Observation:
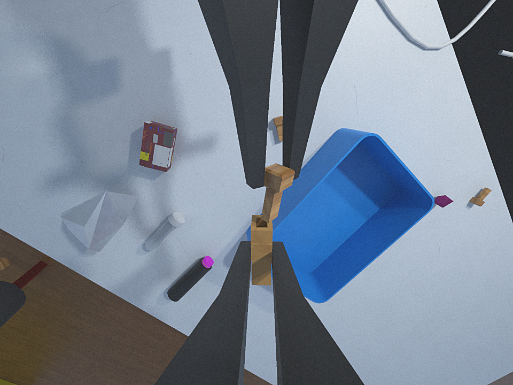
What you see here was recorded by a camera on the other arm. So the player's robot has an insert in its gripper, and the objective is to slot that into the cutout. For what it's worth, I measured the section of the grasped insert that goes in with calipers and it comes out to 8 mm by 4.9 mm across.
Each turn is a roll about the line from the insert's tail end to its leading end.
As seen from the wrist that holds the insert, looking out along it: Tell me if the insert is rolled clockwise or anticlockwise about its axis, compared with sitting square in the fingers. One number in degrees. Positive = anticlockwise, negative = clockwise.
23
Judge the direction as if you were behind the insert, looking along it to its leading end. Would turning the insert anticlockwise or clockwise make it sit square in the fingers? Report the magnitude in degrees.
23° clockwise
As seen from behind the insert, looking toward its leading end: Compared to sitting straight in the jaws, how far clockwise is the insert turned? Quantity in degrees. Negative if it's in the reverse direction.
-23
